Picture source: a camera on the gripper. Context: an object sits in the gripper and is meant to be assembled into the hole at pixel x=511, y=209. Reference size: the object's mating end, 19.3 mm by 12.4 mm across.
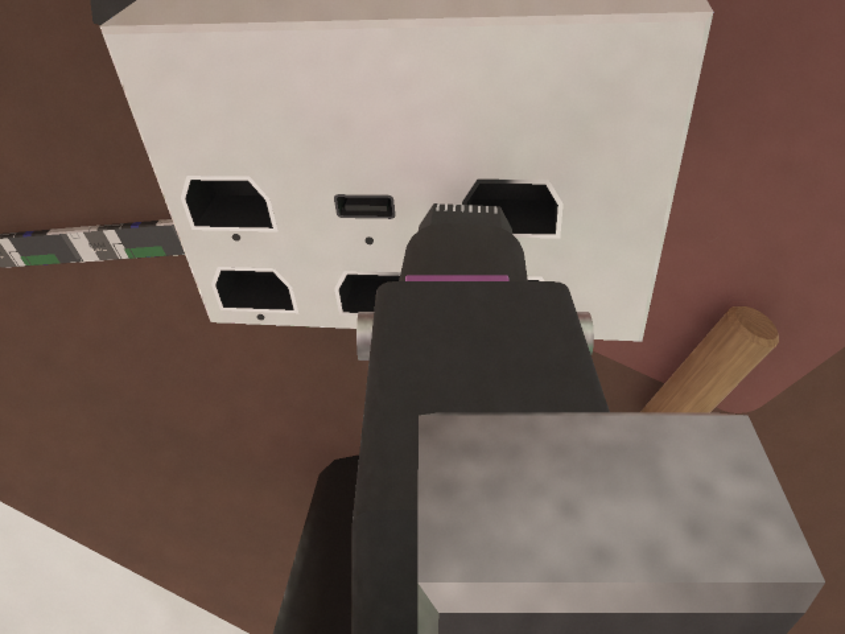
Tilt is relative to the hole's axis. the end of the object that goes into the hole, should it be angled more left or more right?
right
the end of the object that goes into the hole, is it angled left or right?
left
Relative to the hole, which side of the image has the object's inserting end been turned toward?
Left
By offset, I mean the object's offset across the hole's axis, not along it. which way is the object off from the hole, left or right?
left
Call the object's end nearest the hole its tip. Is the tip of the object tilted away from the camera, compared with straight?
Yes
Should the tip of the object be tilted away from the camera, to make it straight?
No
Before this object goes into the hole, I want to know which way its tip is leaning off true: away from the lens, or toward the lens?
Away from the lens
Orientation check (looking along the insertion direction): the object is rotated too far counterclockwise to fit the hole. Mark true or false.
False
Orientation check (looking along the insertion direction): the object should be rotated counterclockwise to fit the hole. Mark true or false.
True
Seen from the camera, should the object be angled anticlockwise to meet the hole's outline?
Yes
